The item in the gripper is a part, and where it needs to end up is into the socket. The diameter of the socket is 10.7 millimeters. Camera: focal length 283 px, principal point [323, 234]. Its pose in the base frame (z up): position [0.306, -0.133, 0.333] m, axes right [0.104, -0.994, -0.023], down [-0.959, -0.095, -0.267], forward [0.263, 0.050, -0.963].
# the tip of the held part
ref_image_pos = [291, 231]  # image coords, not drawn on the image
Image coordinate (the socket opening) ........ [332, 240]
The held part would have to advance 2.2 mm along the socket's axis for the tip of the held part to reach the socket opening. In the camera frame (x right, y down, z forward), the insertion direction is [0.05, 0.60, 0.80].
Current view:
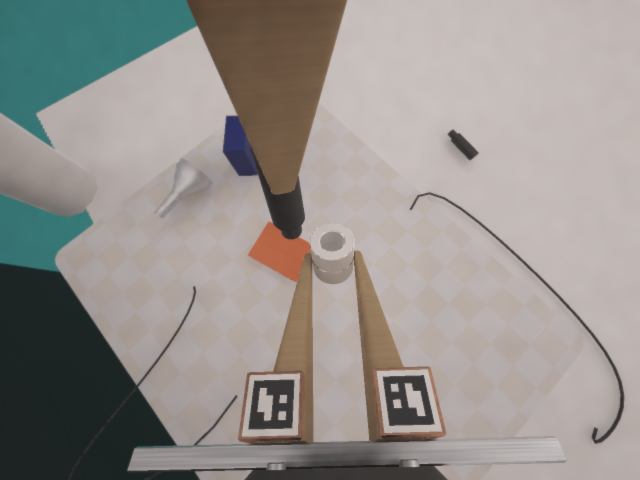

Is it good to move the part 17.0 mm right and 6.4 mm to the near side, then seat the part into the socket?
Yes. It's already straight, so go ahead.
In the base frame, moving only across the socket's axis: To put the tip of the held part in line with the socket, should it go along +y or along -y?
-y
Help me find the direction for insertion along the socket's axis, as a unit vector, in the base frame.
[-0.36, -0.07, -0.93]
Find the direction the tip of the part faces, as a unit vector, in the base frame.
[-0.36, -0.07, -0.93]
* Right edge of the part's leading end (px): [301, 230]
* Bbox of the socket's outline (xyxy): [320, 230, 344, 250]
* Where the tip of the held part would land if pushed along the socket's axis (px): [292, 234]
